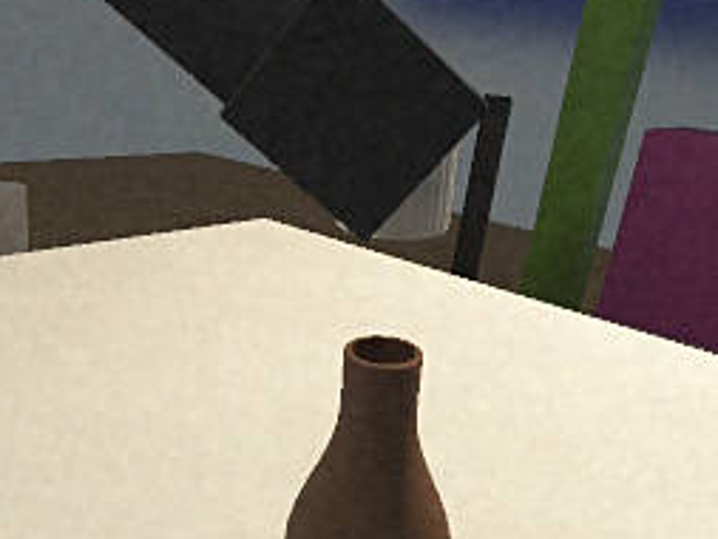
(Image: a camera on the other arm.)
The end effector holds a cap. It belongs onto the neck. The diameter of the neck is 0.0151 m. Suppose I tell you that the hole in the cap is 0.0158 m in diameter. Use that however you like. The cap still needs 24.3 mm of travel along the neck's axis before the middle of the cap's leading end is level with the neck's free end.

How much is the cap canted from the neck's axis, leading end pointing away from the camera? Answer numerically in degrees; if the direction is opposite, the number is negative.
0
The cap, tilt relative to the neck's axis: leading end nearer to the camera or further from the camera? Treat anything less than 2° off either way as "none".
none
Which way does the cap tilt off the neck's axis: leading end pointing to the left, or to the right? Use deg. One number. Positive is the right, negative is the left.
0
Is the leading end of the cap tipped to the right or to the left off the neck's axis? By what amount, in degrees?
0°
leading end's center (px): (392,224)
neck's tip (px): (383,350)
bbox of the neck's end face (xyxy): [343, 334, 423, 368]
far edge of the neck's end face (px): (384,334)
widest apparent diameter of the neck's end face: 80 px
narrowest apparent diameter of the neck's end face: 33 px
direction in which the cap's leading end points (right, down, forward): [-0.03, 0.90, 0.44]
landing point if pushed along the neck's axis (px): (381,350)
